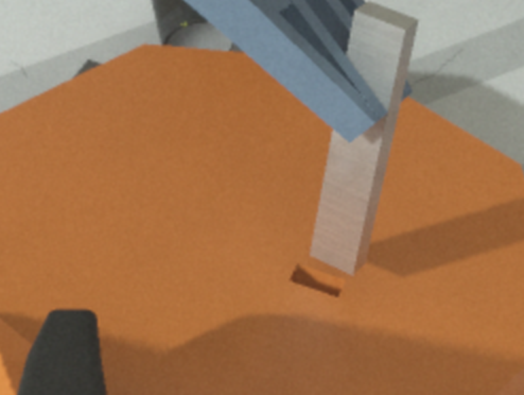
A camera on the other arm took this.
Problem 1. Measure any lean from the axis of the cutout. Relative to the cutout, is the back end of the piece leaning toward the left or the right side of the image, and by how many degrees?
Toward the left side, 3 degrees
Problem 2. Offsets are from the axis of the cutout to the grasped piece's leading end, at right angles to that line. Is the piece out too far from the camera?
Yes
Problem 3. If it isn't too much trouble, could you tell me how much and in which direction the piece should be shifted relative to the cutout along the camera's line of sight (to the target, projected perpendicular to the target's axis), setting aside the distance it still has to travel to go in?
2.1 mm toward the camera
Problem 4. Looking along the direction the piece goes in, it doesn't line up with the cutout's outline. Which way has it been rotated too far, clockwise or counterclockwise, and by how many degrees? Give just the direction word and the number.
clockwise 15
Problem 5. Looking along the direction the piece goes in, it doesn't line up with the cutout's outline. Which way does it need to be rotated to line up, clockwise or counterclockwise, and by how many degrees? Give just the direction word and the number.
counterclockwise 15
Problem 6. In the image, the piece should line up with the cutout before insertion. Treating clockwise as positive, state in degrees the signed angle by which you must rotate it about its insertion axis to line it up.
-15°
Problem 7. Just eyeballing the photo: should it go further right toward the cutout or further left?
It should go further left.
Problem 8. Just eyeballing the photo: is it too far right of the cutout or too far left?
It's too far right.
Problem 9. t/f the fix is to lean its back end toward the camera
true
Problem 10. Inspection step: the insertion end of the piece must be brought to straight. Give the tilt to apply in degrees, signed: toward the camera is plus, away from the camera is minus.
-4°
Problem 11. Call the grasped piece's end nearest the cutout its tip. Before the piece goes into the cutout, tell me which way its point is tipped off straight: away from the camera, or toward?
Toward
